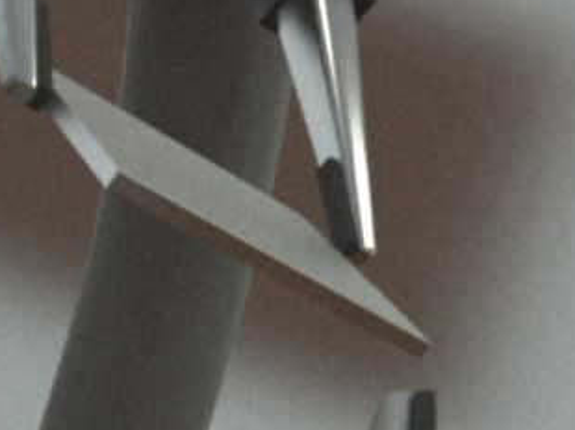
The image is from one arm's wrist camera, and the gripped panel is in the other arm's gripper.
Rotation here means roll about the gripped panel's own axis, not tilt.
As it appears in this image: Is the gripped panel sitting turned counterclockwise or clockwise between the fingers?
clockwise
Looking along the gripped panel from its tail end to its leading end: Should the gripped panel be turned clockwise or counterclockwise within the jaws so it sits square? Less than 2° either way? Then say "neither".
clockwise
